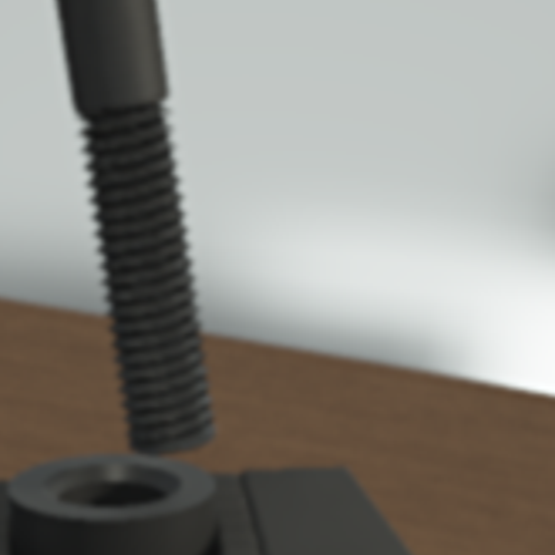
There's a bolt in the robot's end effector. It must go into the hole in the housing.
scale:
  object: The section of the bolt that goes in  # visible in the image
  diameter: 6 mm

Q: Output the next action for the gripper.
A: Tilt the bolt's rear end 7.6° right, pivoting on its tip. Shift the bolt 4.0 mm left and 0.9 mm farther from the camera. Then push it straight in.
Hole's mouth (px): (112, 484)
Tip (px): (172, 442)
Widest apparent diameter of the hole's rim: 111 px
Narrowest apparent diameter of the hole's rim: 35 px
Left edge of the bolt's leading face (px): (128, 448)
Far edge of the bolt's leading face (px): (171, 430)
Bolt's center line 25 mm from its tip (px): (109, 20)
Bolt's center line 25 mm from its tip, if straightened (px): (167, 16)
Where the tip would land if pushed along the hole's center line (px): (173, 488)
